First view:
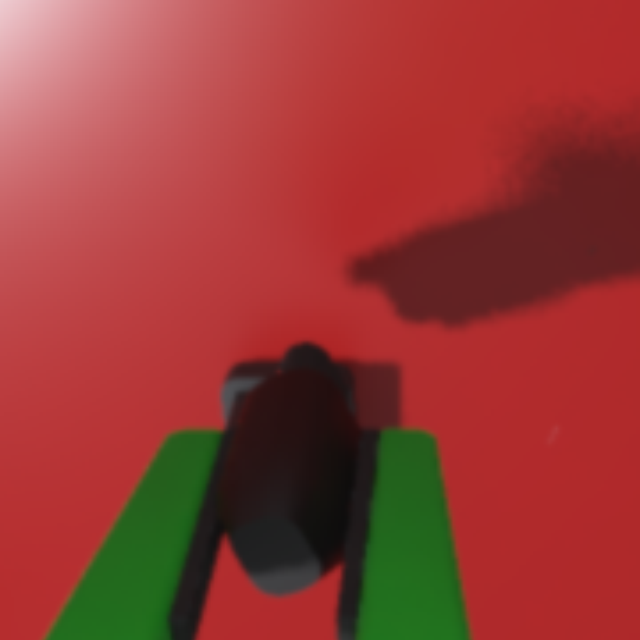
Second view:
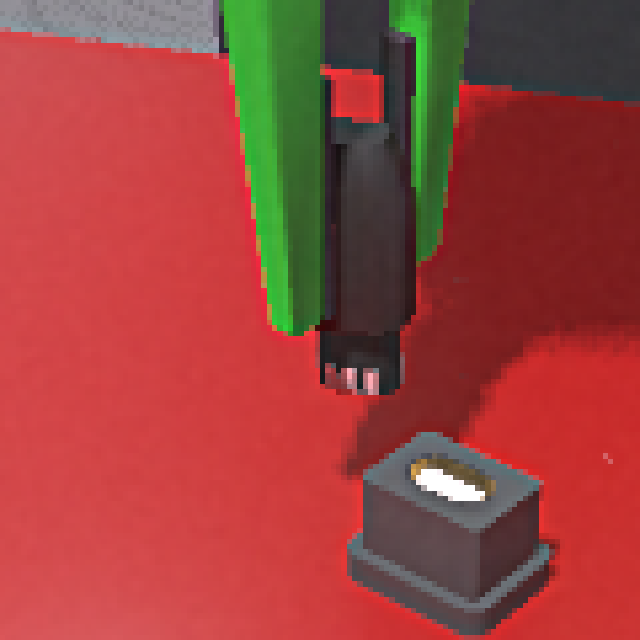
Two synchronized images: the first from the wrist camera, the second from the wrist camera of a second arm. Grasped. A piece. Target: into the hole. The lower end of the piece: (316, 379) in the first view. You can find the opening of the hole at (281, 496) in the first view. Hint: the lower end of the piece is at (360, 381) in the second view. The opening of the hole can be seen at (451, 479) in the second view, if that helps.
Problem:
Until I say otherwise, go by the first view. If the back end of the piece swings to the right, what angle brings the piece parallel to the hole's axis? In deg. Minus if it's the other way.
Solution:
1

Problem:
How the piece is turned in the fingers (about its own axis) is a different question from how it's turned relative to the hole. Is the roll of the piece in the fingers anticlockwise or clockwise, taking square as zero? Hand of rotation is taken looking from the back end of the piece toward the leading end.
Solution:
Anticlockwise

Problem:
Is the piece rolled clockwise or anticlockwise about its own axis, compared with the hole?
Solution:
Anticlockwise

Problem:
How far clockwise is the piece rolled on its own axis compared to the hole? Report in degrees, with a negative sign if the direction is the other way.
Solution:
-23

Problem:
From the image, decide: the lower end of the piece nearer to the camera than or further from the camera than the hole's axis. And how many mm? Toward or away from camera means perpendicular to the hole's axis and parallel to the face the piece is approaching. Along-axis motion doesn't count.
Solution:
22 mm nearer

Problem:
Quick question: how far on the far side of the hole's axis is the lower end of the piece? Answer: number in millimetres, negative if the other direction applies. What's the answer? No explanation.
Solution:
-22

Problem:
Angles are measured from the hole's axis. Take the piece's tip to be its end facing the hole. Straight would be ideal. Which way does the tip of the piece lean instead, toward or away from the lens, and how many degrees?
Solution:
Away from the lens, 2°

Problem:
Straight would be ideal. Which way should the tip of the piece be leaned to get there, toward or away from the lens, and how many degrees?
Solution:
Toward the lens, 2°
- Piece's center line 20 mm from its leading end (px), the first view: (296, 466)
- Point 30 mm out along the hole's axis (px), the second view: (458, 281)
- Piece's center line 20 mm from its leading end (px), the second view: (355, 252)
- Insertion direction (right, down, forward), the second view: [-0.02, 0.76, 0.65]
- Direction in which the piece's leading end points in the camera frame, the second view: [0.02, 0.77, 0.64]
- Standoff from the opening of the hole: 3 mm
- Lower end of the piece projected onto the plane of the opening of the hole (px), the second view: (360, 402)
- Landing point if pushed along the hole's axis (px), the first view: (319, 365)
